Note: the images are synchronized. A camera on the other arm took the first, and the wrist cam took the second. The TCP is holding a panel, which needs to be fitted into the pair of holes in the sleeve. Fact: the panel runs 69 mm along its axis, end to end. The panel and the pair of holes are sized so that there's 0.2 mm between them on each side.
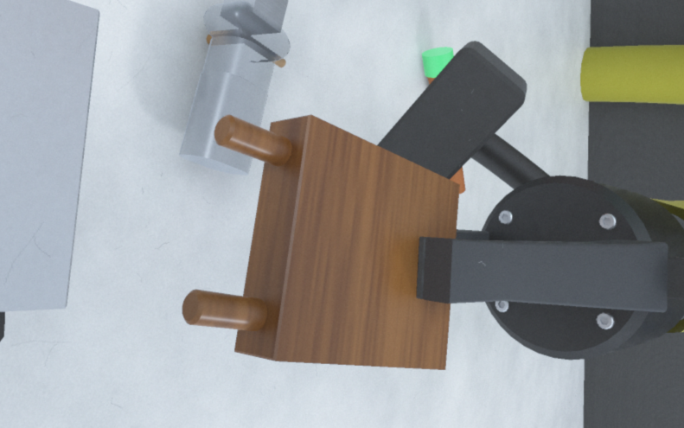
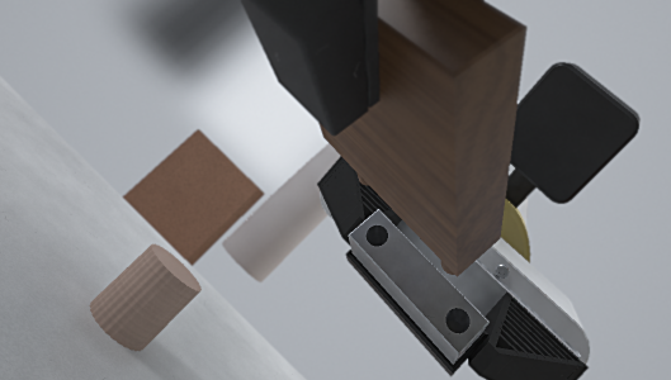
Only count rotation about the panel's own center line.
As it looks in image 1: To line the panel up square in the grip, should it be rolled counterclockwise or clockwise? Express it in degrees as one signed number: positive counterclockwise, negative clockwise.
-3.4
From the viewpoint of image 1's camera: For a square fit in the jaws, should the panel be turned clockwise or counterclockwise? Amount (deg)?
clockwise, 3.4°
